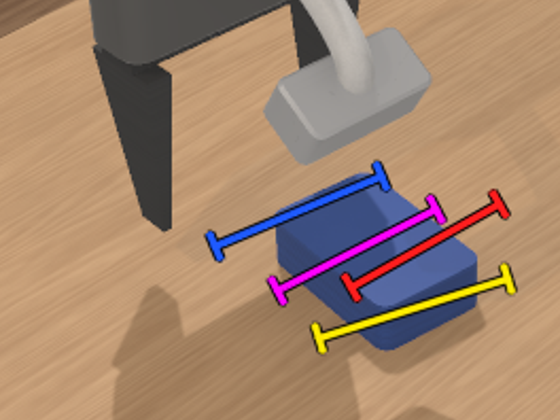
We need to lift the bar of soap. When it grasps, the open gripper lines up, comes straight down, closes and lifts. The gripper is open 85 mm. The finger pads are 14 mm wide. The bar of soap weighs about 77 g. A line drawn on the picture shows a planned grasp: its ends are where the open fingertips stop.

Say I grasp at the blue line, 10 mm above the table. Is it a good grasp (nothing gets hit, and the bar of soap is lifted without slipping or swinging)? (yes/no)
no
